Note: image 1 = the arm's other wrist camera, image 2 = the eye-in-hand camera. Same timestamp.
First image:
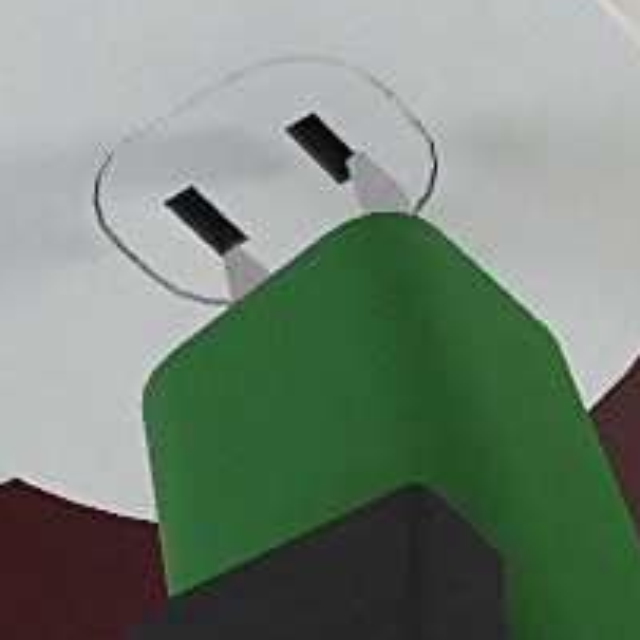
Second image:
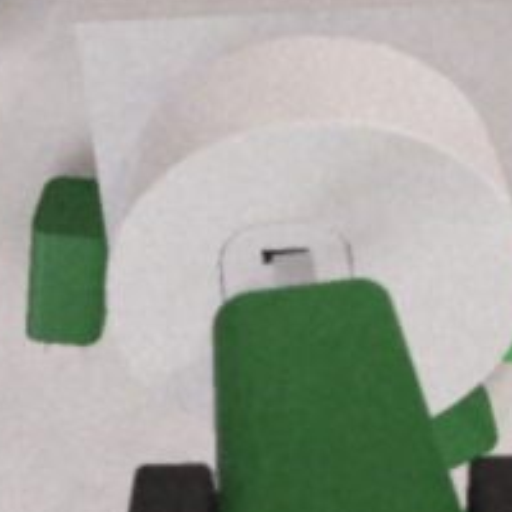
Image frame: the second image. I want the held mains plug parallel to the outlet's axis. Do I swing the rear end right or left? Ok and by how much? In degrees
5° left

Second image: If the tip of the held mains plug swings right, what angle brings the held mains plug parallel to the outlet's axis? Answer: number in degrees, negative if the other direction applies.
5

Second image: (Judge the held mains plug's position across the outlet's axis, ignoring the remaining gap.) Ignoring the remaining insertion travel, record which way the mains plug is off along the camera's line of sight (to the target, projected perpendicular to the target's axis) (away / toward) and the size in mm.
Toward, 3.9 mm

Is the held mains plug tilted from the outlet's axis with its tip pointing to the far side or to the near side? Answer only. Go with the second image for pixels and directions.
far side

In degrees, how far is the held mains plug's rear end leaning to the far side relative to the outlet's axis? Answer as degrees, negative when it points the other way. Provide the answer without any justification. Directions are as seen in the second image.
-10
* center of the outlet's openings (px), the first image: (266, 185)
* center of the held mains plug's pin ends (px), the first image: (313, 219)
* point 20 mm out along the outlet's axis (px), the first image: (263, 387)
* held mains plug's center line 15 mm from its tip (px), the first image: (354, 366)
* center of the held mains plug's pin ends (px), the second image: (294, 290)
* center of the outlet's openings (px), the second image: (286, 284)
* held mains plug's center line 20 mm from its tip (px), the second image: (309, 376)
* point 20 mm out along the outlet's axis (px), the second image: (288, 385)
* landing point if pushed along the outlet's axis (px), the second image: (293, 266)
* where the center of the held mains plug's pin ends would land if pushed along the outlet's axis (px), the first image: (312, 172)

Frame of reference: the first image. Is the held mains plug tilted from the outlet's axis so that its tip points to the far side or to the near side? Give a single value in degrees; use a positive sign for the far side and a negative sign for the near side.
1

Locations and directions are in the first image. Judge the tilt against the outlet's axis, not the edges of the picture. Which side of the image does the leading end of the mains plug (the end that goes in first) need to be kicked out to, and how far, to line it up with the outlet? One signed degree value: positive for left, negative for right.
-11°

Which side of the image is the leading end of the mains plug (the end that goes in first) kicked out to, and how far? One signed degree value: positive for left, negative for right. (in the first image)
11°
